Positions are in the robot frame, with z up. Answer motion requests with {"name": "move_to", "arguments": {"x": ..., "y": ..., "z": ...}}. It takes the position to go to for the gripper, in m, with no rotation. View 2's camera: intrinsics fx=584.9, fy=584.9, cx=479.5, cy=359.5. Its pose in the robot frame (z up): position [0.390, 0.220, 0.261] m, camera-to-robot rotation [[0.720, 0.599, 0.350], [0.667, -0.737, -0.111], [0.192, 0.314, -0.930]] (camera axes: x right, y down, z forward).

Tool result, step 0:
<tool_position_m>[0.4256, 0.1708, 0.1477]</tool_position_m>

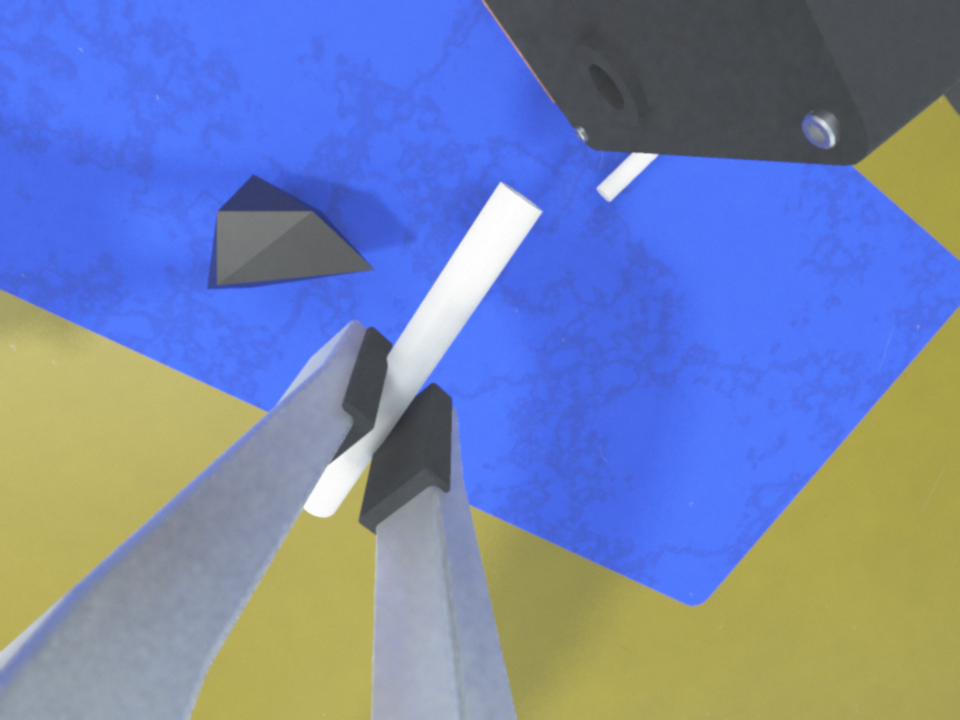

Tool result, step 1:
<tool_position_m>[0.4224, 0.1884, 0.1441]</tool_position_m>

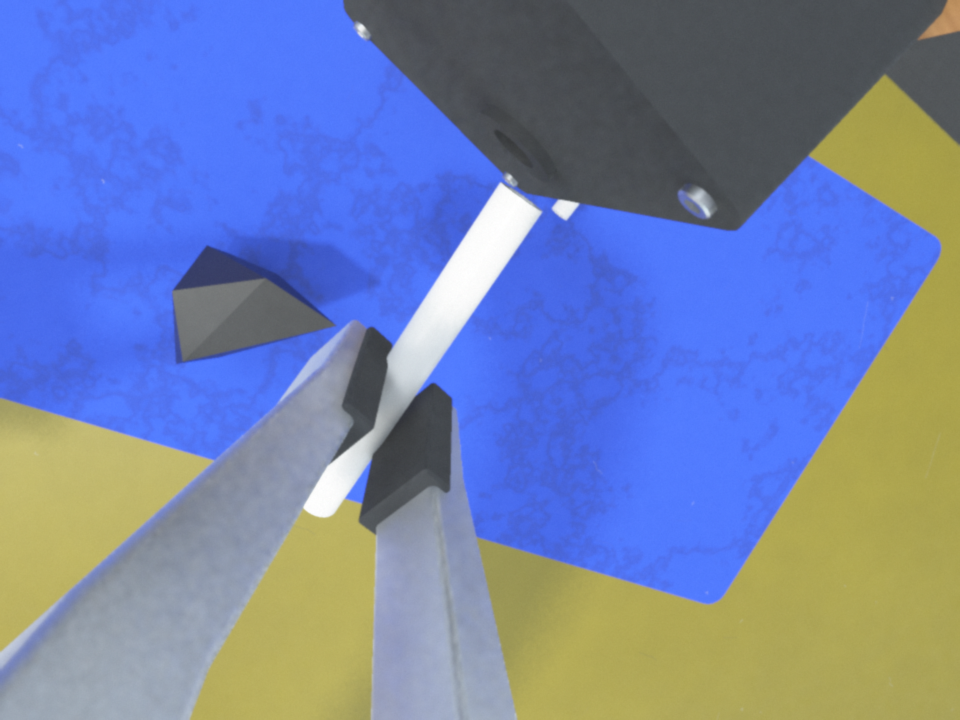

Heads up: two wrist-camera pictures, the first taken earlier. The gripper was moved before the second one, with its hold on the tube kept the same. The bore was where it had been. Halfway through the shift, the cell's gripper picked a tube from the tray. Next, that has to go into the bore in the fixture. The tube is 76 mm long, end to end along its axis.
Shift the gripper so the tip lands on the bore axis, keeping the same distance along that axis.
{"name": "move_to", "arguments": {"x": 0.4169, "y": 0.1884, "z": 0.1387}}
